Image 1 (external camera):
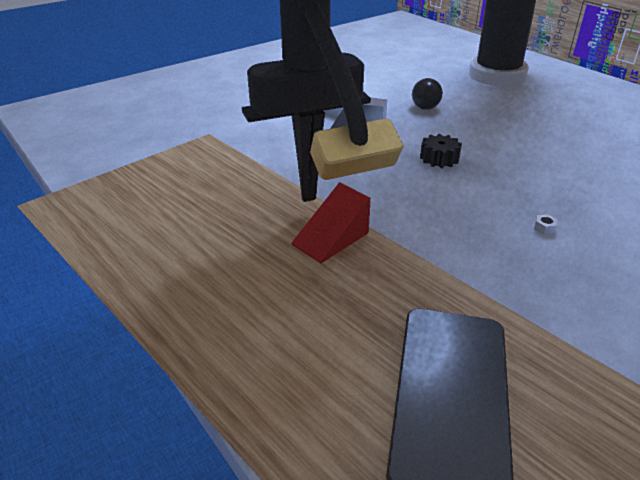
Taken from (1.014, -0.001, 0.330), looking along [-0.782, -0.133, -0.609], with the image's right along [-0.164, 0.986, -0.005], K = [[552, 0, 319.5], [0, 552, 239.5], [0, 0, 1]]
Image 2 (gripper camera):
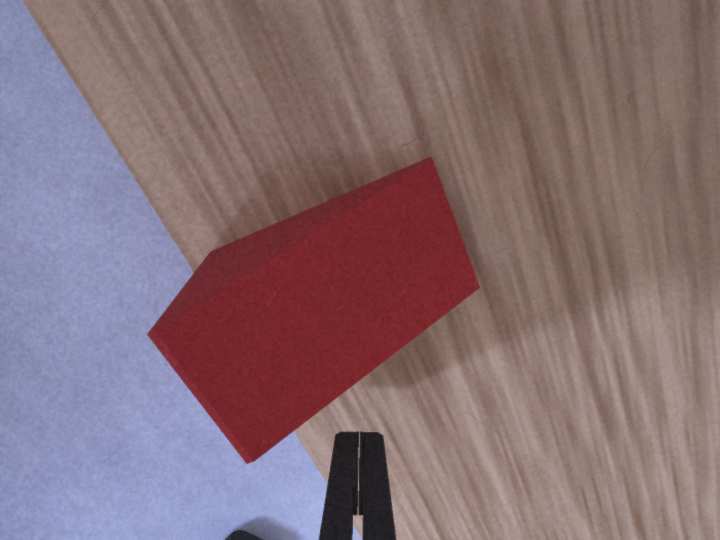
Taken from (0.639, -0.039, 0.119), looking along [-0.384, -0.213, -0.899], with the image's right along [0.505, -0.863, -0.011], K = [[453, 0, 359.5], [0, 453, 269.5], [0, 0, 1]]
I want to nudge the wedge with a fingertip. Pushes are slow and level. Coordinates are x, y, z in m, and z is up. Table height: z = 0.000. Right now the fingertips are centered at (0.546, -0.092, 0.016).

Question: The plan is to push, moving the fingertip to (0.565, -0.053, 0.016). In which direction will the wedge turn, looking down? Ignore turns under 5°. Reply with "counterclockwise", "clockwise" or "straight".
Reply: clockwise

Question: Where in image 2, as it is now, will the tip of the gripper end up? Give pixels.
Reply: (269, 337)

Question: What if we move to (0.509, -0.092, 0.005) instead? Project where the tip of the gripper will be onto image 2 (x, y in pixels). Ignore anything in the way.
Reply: (308, 477)
